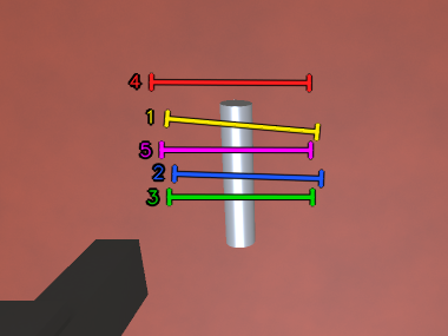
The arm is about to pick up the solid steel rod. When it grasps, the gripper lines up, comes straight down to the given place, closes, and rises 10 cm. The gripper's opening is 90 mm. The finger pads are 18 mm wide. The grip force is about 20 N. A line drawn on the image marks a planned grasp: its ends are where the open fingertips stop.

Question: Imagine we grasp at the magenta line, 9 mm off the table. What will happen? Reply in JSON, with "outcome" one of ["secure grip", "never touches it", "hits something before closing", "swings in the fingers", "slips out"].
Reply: {"outcome": "secure grip"}
